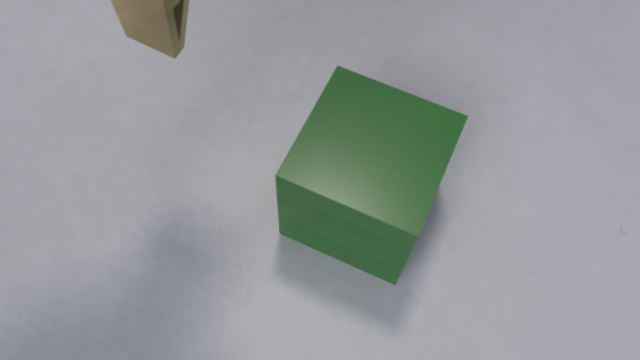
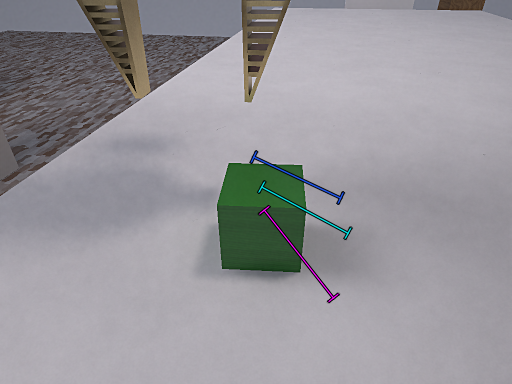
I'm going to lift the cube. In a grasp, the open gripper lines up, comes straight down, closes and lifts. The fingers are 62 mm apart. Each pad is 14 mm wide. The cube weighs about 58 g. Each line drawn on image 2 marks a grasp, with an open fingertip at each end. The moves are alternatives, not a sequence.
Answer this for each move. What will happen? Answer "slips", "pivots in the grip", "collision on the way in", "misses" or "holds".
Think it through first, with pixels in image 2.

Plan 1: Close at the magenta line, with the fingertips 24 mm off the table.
Open fingertips: [264, 210] and [333, 297]
Way in: a finger hits the cube at [273, 178].
Answer: collision on the way in

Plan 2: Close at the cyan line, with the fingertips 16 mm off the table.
Open fingertips: [261, 187] and [347, 233]
Way in: clear.
The fingers overlap it by 24 mm from their tips.
They meet a corner or a slope.
That's too steep for friction to hold.
Answer: slips
